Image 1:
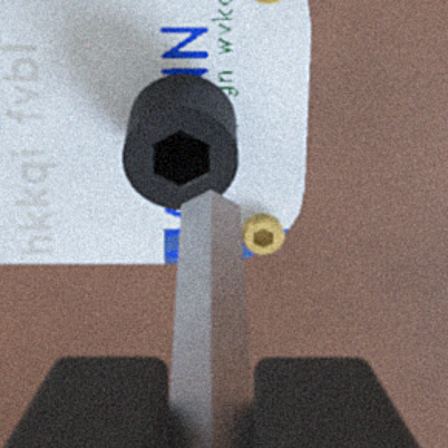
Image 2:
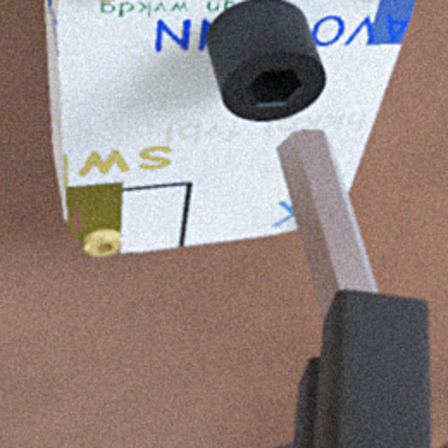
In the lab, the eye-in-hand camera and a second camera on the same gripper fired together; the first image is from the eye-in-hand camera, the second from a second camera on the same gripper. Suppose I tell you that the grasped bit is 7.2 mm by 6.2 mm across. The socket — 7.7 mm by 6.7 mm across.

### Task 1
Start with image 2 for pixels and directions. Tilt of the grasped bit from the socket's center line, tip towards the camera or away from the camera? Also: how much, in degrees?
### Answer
1° away

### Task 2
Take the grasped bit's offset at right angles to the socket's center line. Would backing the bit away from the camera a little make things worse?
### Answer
No

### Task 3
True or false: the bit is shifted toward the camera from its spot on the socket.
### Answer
True

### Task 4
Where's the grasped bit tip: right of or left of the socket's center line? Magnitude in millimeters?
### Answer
1 mm right

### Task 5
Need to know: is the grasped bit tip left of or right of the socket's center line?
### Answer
Right

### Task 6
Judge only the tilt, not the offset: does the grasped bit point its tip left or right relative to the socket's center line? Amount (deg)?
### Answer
2° right

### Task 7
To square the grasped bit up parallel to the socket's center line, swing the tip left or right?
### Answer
Left
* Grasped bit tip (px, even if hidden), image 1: (210, 217)
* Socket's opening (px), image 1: (180, 159)
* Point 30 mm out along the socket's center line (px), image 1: (169, 335)
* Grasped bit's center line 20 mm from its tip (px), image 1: (211, 347)
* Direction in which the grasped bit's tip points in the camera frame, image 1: [0.01, -0.32, 0.95]
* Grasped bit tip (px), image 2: (303, 143)
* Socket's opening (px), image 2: (275, 88)
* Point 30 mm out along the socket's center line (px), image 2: (337, 281)
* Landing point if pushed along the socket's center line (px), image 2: (279, 69)
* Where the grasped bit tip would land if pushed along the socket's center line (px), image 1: (210, 160)

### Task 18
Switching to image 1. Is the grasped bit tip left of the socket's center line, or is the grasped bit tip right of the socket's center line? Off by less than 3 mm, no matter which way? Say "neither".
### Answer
Right
